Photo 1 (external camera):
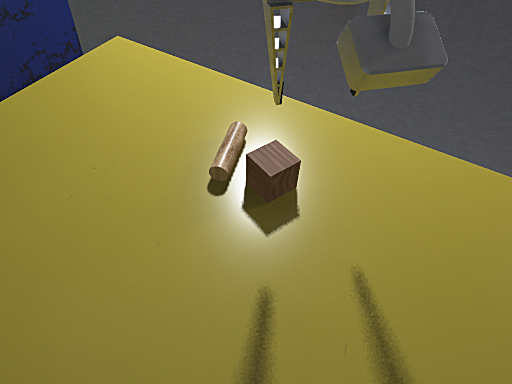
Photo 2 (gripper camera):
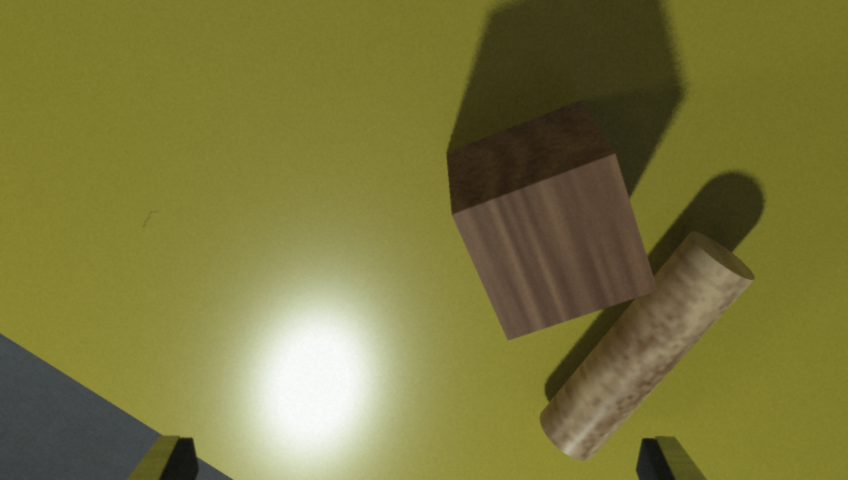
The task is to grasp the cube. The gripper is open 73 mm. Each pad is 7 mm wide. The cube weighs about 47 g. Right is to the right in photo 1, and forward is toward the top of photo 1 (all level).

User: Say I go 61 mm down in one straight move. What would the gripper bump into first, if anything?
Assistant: Nothing
